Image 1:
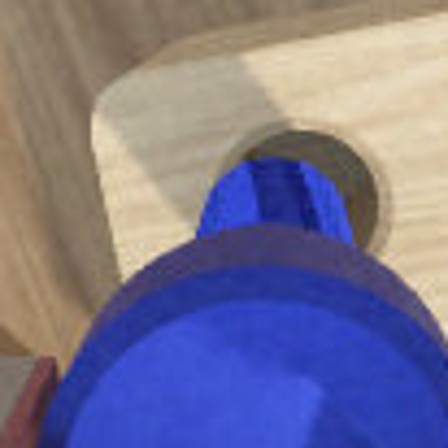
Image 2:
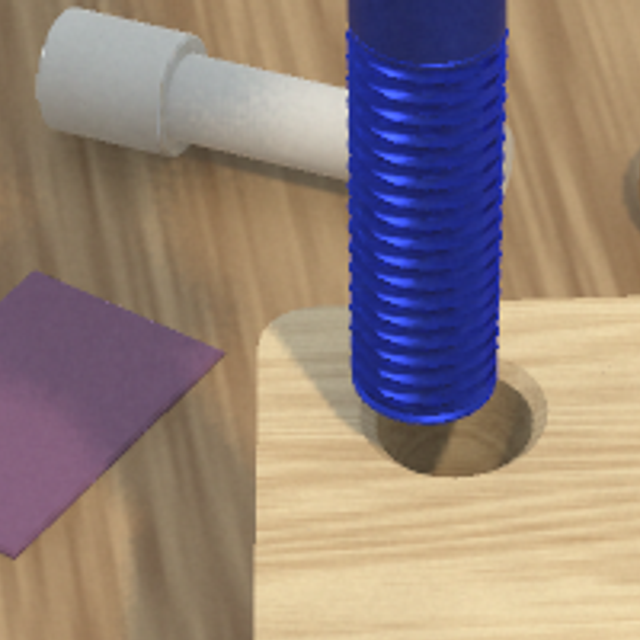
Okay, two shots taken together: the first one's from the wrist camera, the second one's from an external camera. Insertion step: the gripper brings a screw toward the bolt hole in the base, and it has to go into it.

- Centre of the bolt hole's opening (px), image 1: [301, 208]
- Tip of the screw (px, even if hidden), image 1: [273, 227]
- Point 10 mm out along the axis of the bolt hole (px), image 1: [298, 221]
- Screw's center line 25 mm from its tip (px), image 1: [272, 260]
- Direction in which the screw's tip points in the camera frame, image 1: [-0.05, -0.17, 0.98]
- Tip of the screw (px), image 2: [424, 379]
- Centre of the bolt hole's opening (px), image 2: [453, 412]
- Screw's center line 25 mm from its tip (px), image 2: [425, 231]
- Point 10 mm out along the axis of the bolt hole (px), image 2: [450, 356]
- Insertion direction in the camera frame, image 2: [-0.03, 0.64, 0.77]
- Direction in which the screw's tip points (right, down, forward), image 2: [-0.08, 0.65, 0.76]
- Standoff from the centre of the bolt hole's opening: 7 mm
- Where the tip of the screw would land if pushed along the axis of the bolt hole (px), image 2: [426, 417]
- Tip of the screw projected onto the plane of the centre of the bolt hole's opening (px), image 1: [276, 219]
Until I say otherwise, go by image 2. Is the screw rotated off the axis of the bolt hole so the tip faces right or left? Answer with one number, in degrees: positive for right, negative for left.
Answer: -3
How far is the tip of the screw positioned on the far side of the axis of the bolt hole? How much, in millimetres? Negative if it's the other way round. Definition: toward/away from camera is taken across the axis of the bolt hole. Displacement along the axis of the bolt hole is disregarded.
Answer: -1
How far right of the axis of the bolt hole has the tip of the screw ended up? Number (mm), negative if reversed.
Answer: -4
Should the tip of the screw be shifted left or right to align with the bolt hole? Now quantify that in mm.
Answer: 4 mm right
